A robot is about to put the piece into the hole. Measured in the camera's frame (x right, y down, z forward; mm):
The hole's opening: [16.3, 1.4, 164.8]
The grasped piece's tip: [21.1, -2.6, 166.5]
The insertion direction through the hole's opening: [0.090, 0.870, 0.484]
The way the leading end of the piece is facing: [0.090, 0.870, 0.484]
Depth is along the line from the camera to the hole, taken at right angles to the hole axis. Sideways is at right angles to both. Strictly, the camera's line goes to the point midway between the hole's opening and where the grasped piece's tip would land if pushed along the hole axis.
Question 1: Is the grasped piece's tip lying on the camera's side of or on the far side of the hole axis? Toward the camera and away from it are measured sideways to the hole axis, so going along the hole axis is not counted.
Far side
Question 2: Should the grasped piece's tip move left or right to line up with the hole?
Left
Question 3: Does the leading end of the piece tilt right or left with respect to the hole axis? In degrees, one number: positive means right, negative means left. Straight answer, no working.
0
